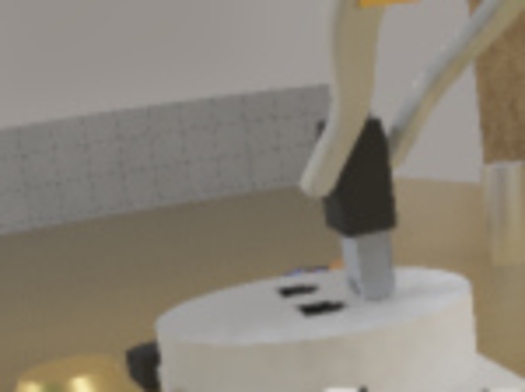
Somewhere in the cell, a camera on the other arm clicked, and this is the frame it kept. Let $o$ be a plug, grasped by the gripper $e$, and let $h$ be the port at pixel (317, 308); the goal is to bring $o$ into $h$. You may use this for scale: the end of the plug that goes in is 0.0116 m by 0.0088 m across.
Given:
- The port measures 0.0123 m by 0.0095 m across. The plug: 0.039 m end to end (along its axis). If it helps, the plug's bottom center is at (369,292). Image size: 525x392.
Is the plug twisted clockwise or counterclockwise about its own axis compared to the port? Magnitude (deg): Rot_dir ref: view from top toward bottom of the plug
Hard to tell from this view: somewhere between 6.0 degrees clockwise and 26.0 degrees counterclockwise. I'd look again from closer, or from another side.
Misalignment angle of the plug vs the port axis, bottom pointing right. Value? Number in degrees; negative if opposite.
0.9
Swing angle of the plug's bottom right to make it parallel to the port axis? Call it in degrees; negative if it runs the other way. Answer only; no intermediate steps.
-0.9
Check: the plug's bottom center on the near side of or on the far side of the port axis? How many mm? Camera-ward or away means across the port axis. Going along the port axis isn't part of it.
Unclear from this view: probably between 1.0 mm to the far side and 16.0 mm to the far side. A closer look or another angle would help.
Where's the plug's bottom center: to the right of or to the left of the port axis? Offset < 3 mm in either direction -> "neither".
Right
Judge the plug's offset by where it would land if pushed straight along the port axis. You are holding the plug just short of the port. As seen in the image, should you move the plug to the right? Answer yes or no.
No
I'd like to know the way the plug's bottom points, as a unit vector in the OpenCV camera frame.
[0.11, 0.94, 0.33]
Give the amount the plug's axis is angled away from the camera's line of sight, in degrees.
73.2 degrees
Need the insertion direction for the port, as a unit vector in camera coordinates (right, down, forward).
[0.10, 0.97, 0.24]
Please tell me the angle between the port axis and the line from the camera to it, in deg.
77.8 degrees
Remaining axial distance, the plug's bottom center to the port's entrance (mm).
1.4 mm
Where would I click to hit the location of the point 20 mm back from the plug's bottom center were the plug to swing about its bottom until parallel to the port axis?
(359,203)
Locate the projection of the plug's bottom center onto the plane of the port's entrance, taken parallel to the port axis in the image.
(370,298)
